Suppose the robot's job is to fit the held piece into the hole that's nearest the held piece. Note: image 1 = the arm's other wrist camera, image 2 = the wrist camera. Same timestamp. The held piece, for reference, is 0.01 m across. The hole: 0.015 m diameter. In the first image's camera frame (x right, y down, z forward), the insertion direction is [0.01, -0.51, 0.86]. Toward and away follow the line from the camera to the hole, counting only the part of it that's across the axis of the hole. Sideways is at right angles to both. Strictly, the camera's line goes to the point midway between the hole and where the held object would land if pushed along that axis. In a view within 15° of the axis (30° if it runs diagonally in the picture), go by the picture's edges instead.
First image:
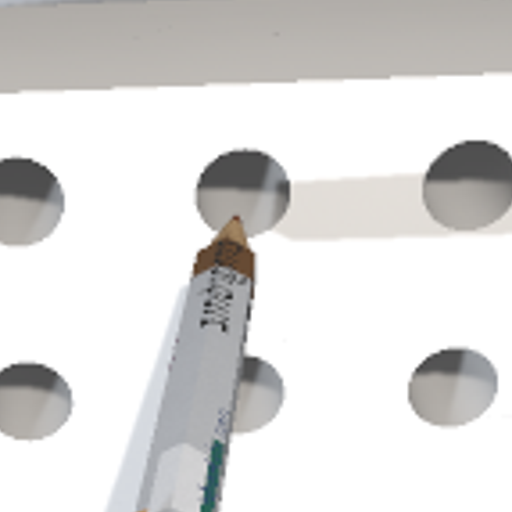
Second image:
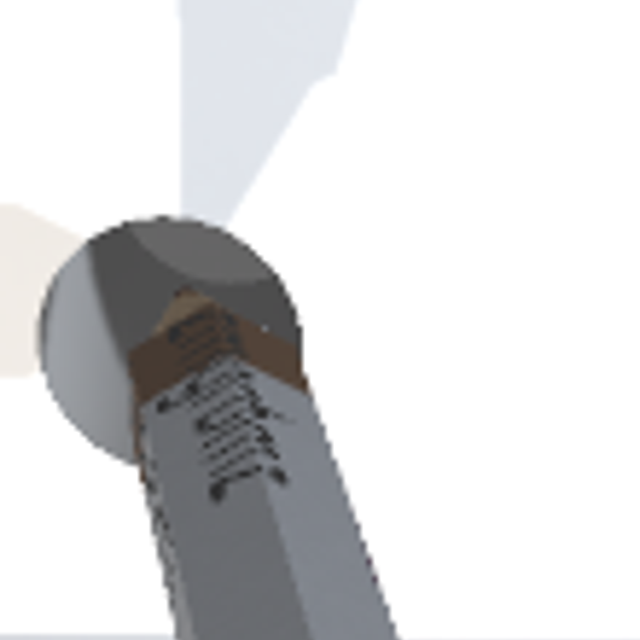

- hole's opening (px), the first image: (242, 194)
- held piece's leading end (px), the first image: (236, 217)
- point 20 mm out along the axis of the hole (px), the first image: (254, 246)
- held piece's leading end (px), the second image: (186, 295)
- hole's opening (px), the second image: (171, 346)
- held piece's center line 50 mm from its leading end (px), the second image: (269, 589)
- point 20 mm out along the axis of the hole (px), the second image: (138, 452)
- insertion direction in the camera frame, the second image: [-0.06, -0.43, 0.90]
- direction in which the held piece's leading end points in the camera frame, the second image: [-0.22, -0.43, 0.87]
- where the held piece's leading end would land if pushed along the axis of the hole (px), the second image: (187, 289)
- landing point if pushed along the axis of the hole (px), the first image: (235, 214)

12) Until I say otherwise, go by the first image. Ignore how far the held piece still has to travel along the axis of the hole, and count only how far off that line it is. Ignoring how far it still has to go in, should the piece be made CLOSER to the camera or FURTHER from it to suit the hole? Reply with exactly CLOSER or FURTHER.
CLOSER

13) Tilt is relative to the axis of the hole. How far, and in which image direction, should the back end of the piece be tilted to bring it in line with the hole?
9° to the right

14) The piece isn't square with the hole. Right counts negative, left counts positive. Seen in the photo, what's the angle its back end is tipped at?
9°
